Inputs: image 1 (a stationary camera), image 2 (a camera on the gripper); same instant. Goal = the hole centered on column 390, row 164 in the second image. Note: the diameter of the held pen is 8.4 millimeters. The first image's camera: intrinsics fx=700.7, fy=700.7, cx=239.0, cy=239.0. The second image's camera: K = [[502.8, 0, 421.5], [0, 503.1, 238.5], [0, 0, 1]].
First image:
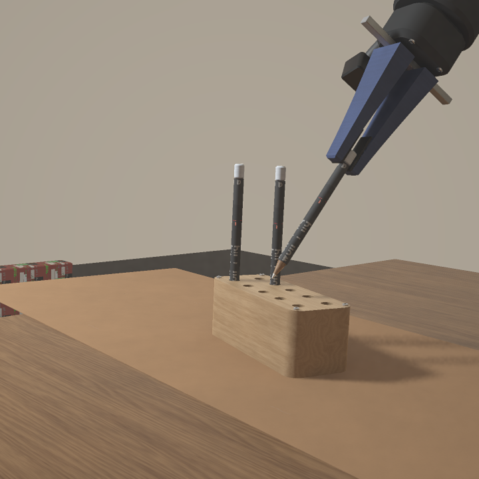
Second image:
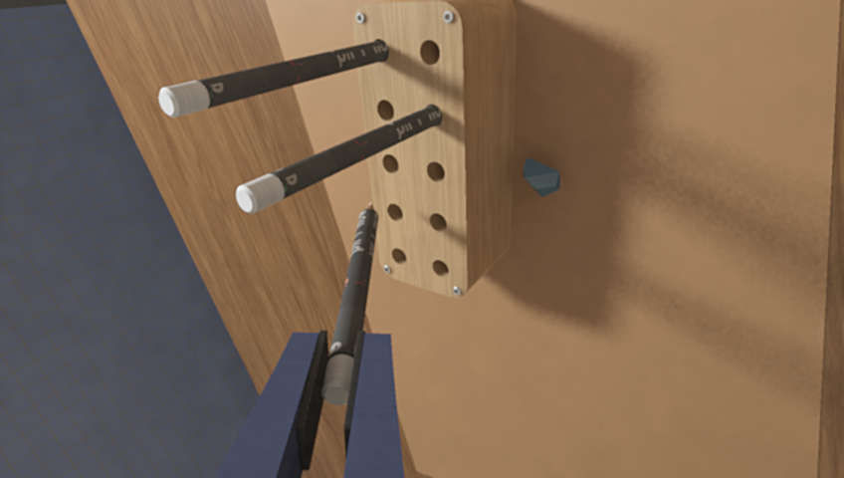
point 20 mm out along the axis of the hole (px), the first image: (265, 266)
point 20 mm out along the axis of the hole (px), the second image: (363, 178)
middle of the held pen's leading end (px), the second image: (371, 203)
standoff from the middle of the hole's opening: 1.38 cm
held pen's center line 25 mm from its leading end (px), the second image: (367, 227)
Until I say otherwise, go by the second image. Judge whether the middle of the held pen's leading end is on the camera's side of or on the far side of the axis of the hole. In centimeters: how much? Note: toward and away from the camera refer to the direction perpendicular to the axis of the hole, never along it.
0.98 cm to the far side
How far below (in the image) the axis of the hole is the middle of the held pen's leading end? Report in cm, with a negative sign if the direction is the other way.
1.17
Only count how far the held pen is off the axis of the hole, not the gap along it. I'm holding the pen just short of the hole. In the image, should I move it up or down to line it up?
up
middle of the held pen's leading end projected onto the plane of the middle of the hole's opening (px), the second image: (389, 192)
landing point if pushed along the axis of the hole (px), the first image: (271, 296)
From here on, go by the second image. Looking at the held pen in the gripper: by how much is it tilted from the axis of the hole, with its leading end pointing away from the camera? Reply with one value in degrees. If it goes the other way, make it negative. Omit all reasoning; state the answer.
30
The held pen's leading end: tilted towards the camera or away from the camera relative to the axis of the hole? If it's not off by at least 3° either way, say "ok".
away
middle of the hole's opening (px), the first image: (264, 291)
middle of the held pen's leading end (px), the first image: (272, 278)
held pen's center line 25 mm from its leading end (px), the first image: (289, 251)
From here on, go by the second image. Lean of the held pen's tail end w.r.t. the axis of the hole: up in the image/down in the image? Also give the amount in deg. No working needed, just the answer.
17° down
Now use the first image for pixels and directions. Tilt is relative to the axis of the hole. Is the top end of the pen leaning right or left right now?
Right
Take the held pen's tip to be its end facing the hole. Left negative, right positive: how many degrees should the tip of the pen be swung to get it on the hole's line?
29°
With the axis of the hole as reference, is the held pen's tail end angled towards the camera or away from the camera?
away
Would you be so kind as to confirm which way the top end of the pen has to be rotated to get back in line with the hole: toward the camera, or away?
Toward
